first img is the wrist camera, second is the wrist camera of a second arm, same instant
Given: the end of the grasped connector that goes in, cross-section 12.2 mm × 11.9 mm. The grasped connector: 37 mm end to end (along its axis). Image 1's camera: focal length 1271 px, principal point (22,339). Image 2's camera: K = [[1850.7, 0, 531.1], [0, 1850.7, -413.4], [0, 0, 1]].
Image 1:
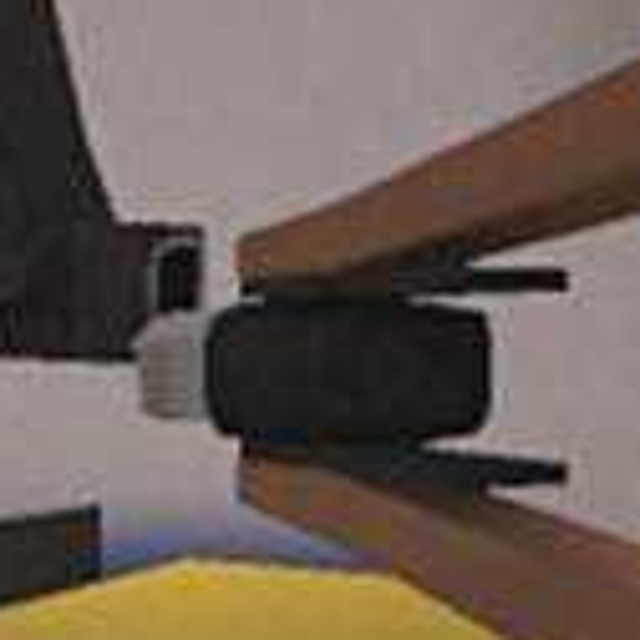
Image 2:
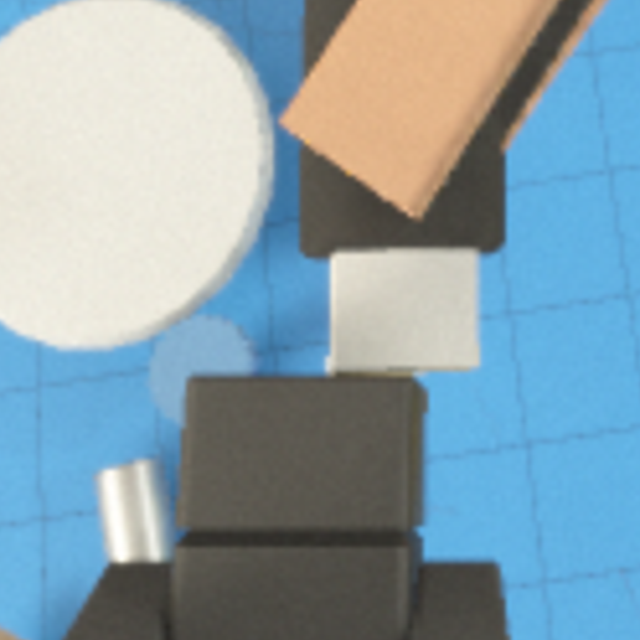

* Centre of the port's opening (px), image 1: (177,293)
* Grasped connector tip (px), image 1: (159,368)
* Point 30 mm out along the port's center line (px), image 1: (420,298)
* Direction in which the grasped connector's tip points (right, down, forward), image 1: [-0.85, 0.00, 0.53]
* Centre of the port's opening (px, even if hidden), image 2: (312,380)
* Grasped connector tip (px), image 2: (402,372)
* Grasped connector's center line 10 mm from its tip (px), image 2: (402,244)
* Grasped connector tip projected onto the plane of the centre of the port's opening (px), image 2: (402,385)
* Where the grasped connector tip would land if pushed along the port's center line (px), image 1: (151,367)
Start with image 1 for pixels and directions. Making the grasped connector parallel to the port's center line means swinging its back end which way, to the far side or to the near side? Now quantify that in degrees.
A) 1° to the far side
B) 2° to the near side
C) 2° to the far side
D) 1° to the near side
B
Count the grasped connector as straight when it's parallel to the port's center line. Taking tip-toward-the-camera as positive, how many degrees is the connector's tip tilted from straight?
2 degrees
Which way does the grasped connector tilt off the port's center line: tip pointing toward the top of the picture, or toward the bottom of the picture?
Down
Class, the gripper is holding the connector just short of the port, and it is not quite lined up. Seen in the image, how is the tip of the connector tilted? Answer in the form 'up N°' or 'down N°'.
down 2°
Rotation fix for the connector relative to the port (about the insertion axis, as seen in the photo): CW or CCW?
CW
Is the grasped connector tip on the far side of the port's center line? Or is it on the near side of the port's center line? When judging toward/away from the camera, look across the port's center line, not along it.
Near side
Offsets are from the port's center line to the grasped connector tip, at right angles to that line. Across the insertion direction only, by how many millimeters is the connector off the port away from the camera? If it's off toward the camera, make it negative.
-6.0 mm
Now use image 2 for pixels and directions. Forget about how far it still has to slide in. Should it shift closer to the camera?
Yes
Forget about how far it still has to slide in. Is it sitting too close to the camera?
No
